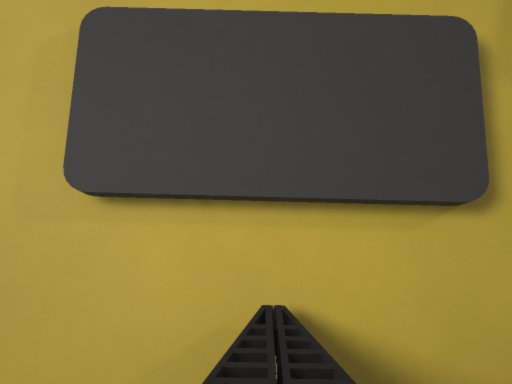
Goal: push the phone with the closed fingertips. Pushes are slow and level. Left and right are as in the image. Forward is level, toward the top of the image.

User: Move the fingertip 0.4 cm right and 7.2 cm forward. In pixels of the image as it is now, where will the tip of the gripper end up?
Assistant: [280, 130]

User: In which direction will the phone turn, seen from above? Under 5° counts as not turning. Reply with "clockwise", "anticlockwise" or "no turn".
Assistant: no turn
